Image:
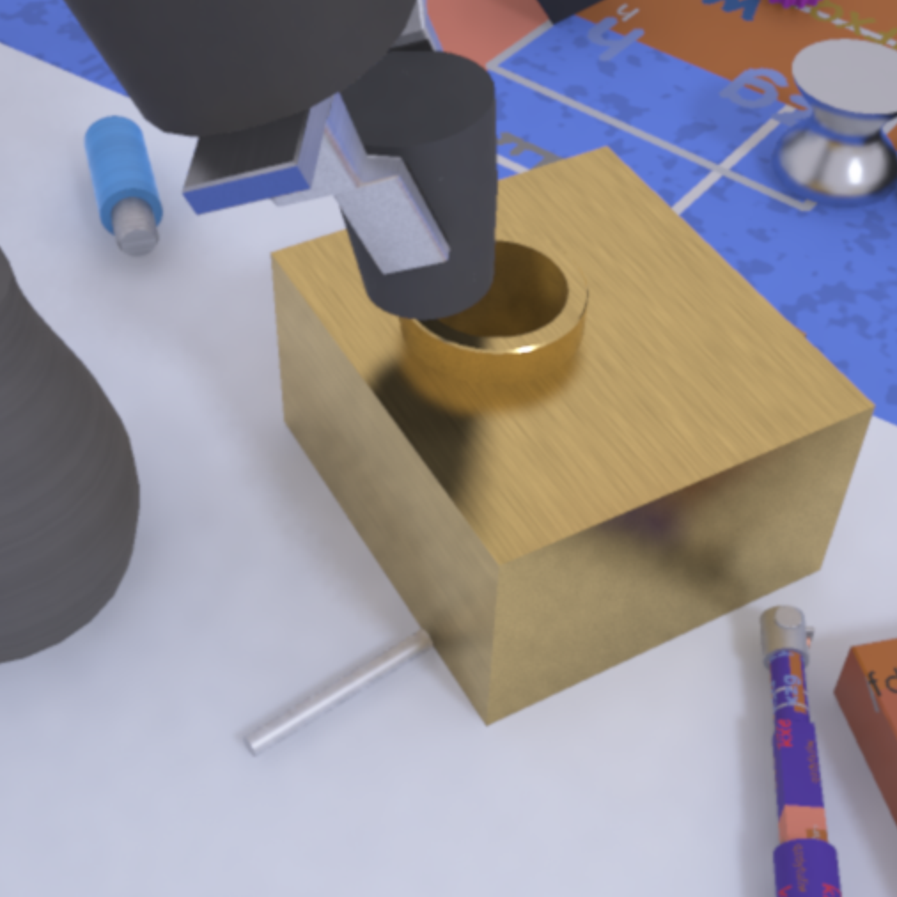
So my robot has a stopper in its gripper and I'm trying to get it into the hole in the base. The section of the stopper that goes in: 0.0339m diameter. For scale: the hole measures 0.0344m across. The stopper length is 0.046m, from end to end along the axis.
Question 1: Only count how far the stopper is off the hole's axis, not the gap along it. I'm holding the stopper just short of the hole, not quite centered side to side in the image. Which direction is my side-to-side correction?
Rightward.

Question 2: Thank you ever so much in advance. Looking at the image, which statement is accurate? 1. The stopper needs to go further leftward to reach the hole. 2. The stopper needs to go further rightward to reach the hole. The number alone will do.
2

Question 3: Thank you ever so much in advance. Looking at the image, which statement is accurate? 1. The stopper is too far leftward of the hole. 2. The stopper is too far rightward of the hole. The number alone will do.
1

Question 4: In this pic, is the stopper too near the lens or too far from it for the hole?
Too near

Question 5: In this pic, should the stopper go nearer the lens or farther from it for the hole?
Farther

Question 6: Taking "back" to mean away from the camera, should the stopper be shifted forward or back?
back

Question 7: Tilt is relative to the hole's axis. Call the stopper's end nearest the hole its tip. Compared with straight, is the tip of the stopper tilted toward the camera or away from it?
The tip is tilted 2° toward the camera.

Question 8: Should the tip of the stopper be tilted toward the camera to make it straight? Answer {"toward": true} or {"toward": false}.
{"toward": false}

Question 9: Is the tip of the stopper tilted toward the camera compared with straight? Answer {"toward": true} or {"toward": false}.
{"toward": true}

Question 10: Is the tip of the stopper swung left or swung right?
It's swung right.
